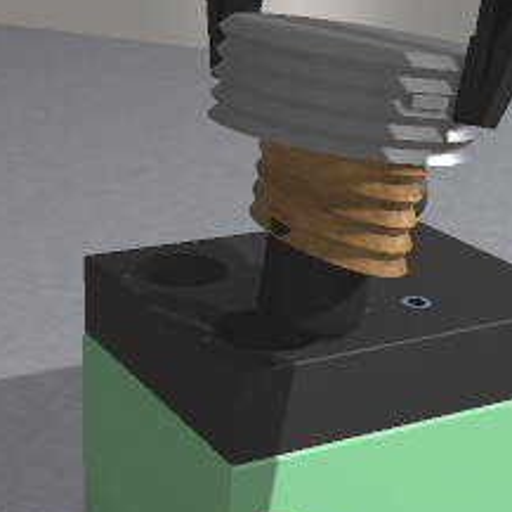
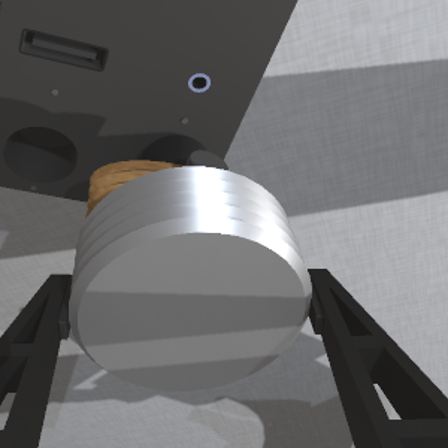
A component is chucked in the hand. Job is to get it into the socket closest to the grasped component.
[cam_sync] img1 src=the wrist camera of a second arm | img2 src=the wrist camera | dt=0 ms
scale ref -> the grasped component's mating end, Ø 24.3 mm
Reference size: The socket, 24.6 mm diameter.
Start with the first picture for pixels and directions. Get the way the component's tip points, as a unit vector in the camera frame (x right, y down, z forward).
[-0.14, 0.93, 0.34]
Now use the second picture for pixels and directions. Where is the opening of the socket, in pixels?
x=161, y=179
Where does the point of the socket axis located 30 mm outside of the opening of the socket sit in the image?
x=163, y=248
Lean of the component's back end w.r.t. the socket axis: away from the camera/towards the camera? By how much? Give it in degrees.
6.3 deg towards
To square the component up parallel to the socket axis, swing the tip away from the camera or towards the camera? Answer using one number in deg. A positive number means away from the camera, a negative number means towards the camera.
-6.3
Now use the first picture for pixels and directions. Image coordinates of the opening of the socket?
x=266, y=329
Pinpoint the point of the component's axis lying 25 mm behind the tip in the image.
x=328, y=207
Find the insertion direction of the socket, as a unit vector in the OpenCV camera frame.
[-0.04, 0.92, 0.40]
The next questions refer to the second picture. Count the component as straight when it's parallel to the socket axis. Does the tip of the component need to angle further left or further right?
Further right
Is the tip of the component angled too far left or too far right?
Too far left
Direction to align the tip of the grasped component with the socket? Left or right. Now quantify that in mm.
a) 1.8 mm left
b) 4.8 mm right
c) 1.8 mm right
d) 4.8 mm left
d
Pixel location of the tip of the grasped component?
x=174, y=163
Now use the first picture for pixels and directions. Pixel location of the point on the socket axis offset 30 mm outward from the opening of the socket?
x=274, y=198
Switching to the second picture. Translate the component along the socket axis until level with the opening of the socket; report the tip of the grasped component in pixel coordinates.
x=174, y=159
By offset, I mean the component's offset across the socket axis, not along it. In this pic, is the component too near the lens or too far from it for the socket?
Too near
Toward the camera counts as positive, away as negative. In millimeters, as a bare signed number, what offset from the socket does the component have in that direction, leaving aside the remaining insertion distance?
9.0
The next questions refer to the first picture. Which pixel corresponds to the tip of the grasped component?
x=309, y=315
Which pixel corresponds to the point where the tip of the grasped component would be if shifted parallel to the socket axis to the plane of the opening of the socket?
x=308, y=325
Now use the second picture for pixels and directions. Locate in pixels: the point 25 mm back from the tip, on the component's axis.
x=180, y=213
